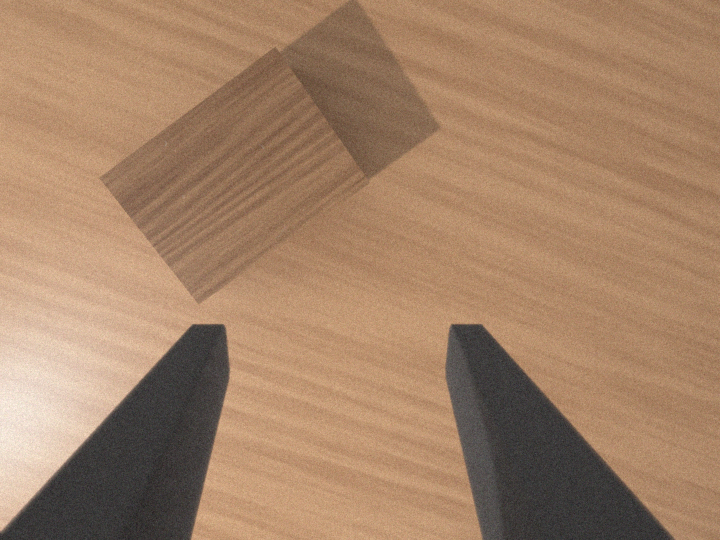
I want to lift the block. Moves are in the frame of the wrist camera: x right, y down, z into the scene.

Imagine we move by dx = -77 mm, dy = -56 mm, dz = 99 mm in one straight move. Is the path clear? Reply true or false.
false

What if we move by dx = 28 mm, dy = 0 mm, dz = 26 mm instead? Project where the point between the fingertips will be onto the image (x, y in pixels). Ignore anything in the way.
(470, 332)

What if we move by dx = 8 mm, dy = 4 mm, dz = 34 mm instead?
(377, 347)

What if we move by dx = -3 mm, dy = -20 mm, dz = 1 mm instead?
(319, 235)

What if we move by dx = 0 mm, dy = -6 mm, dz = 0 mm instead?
(338, 314)
